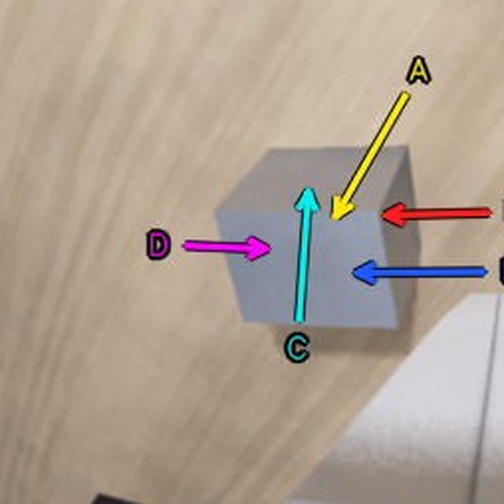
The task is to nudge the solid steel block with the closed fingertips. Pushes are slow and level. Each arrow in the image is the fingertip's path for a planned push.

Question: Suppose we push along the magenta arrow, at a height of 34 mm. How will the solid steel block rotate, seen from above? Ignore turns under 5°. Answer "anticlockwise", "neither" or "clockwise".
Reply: neither
